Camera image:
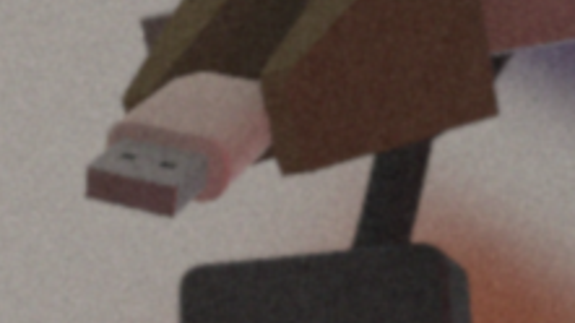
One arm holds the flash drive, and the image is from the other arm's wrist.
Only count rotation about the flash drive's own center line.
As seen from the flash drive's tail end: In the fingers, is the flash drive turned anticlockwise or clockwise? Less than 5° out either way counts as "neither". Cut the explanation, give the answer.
anticlockwise

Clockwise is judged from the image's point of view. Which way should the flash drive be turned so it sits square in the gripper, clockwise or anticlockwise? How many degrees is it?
anticlockwise, 20°

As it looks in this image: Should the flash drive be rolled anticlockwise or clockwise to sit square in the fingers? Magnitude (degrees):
anticlockwise, 20°

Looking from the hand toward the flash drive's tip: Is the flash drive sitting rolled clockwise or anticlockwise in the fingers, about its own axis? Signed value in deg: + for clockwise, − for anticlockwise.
-20
